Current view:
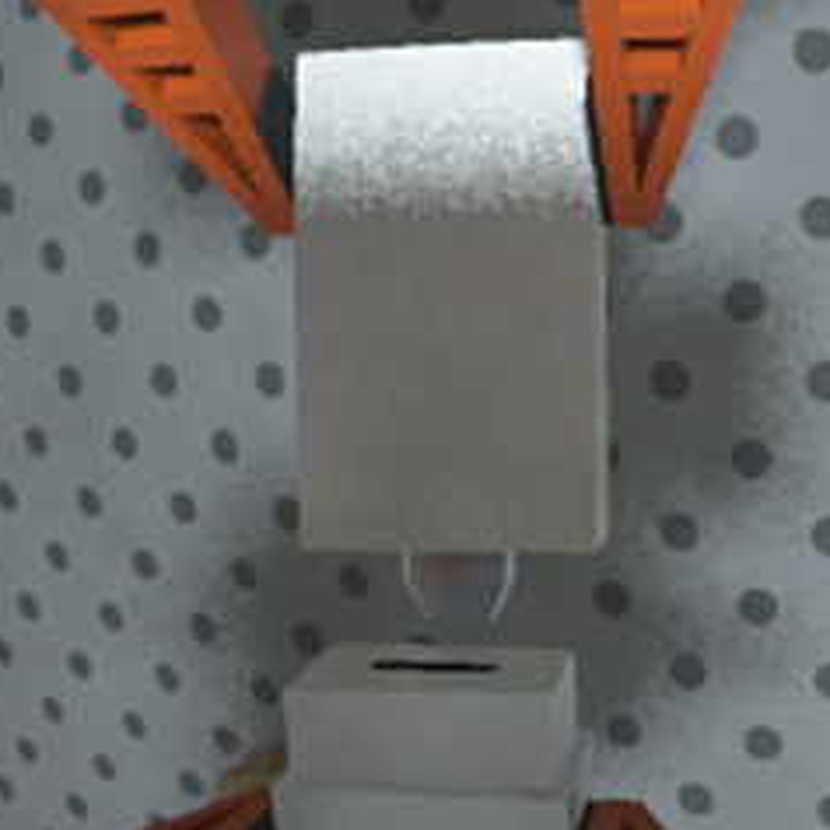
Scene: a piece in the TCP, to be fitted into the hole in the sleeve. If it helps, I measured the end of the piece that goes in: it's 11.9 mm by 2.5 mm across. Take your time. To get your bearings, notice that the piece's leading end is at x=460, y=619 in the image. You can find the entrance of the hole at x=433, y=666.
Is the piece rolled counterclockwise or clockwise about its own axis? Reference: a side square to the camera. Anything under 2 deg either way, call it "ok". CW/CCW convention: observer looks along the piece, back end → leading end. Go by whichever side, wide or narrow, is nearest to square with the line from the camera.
Clockwise
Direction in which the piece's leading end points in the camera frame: [0.01, 1.00, 0.07]
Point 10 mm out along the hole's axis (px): x=428, y=564
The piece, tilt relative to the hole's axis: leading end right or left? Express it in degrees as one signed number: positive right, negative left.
-0.5
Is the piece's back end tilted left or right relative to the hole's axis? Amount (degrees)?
Right, 0.5 deg
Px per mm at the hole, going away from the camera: 2.9
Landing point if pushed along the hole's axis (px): x=460, y=635
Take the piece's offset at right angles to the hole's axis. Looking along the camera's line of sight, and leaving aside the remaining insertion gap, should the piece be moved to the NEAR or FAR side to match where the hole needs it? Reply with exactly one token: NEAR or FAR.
NEAR
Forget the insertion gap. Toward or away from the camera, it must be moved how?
Toward the camera
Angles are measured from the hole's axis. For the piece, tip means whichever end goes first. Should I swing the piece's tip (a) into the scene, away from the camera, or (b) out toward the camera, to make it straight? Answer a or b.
a
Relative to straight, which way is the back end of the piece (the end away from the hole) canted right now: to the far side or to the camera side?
Far side
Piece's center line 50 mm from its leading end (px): x=454, y=133
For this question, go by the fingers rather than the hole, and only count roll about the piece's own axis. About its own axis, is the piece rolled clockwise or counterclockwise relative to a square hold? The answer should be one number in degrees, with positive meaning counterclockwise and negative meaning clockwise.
0.0
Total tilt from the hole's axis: 2.7 deg
